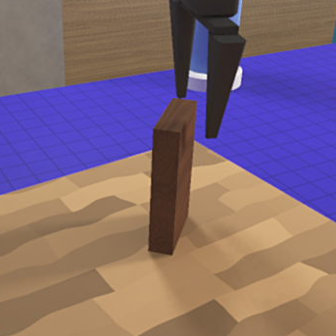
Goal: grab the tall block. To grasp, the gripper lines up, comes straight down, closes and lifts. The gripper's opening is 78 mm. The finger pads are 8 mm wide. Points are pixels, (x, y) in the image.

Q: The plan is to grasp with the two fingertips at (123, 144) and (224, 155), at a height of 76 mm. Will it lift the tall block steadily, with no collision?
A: Yes.
